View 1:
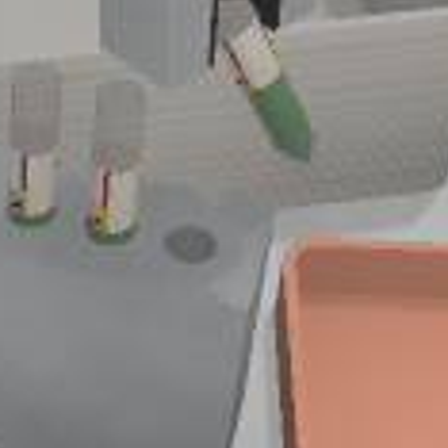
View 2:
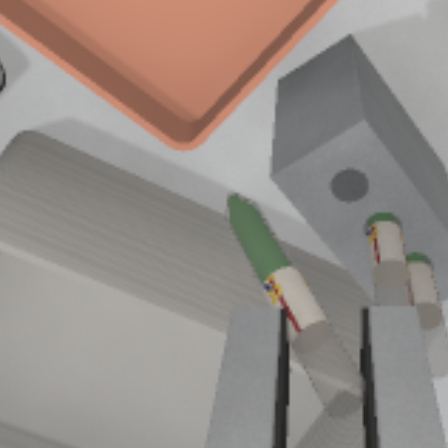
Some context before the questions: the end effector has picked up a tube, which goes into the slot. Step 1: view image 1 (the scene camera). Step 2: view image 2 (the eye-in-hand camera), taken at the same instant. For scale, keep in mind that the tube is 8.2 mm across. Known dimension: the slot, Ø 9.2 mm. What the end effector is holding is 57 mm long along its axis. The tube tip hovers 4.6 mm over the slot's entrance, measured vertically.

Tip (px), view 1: (306, 160)
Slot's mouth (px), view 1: (191, 244)
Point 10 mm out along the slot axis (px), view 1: (196, 204)
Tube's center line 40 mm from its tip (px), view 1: (235, 28)
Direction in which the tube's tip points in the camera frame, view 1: [0.41, 0.50, 0.76]
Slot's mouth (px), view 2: (349, 185)
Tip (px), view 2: (231, 194)
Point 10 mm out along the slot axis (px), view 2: (352, 210)
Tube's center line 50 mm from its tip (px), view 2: (331, 369)
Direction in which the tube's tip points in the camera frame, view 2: [-0.44, -0.49, 0.75]
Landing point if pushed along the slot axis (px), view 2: (232, 184)
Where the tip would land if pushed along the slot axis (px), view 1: (303, 178)
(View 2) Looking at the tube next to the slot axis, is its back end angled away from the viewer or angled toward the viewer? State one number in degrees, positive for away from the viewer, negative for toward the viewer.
9
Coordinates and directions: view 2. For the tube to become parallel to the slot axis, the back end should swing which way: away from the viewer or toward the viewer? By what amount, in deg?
Toward, 9°
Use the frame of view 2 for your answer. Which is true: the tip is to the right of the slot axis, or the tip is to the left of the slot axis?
Left
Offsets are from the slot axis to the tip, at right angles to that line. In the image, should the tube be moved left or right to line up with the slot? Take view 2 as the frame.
Right
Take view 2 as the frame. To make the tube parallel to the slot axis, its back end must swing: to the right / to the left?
Left
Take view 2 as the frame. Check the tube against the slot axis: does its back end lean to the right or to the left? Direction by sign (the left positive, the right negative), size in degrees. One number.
-26
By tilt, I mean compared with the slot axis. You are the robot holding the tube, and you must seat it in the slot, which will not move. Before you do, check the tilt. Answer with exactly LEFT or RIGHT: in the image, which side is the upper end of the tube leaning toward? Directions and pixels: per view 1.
LEFT
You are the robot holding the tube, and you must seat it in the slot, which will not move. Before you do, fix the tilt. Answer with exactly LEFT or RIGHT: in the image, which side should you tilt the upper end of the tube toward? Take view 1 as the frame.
RIGHT
